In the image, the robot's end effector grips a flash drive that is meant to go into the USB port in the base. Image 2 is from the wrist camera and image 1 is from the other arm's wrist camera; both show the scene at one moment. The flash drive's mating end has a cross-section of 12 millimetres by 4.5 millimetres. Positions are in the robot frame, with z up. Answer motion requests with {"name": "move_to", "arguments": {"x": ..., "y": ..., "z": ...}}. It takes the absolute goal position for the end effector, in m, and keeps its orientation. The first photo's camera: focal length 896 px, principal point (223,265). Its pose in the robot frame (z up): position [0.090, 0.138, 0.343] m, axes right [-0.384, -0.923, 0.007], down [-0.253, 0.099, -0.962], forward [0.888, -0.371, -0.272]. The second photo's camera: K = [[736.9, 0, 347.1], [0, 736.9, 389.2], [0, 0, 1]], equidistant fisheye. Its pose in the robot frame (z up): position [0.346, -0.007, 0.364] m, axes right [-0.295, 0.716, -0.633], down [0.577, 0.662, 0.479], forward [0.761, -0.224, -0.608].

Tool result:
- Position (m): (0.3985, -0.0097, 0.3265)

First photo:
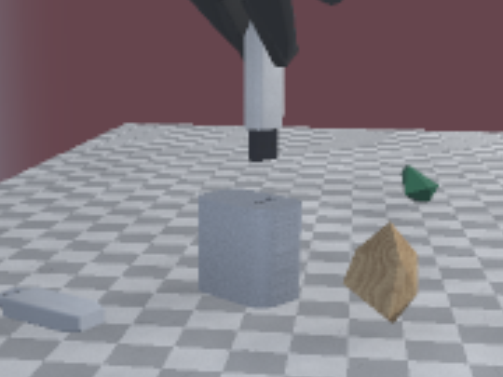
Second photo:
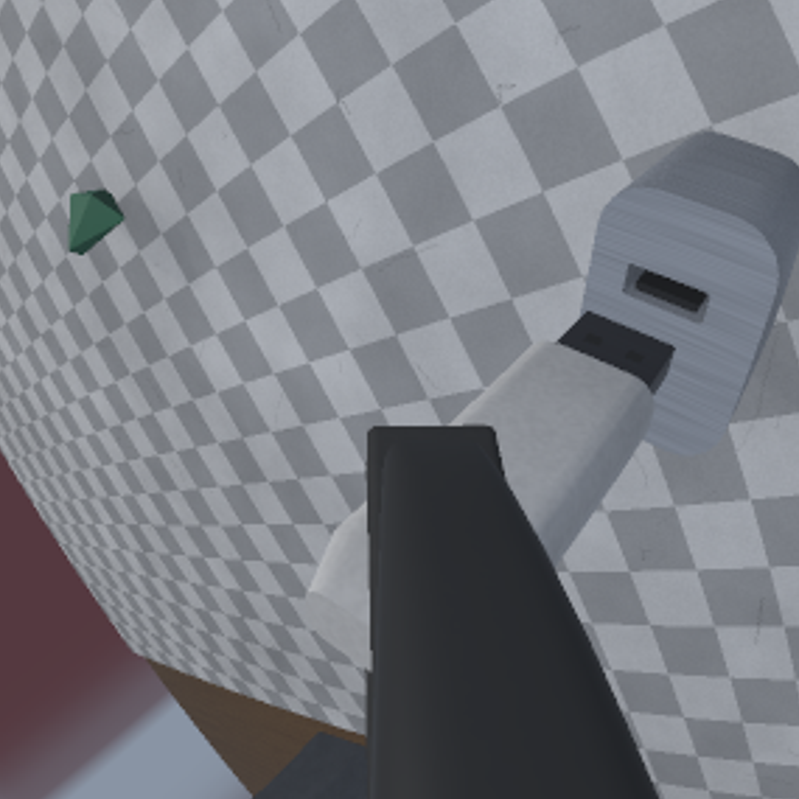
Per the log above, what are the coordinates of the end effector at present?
(0.3985, -0.0097, 0.3265)
